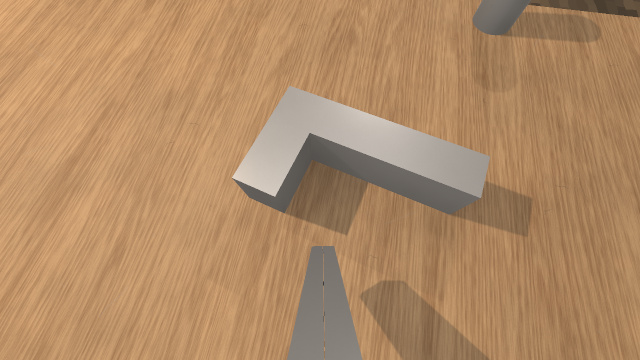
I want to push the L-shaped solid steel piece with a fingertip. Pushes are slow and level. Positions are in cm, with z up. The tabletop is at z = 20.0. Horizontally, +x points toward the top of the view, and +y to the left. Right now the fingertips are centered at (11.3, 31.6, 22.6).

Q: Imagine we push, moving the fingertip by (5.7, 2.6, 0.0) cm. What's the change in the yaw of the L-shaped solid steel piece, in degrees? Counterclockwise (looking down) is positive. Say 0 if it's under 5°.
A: -22

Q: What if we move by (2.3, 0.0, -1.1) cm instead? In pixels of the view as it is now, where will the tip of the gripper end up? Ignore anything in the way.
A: (322, 218)
